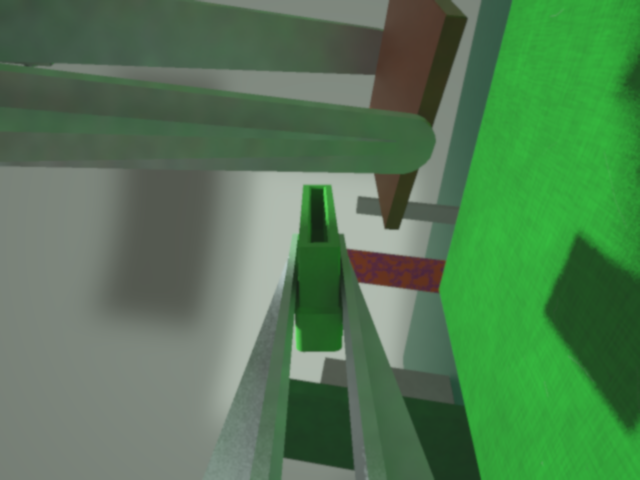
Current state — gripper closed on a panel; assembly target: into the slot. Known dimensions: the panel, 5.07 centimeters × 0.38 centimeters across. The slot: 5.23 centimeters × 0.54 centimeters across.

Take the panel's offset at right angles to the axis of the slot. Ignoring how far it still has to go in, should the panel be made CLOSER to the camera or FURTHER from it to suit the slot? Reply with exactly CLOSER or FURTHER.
FURTHER
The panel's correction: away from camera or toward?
Away from the camera.
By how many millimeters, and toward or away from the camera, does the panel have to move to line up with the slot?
10 mm away from the camera.
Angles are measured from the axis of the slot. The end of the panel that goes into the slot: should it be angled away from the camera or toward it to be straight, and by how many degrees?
Toward the camera, 20°
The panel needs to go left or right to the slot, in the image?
Left
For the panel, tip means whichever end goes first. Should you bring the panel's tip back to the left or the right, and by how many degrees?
The right, 6°
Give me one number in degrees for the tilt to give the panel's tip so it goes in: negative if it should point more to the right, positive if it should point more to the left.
-6°
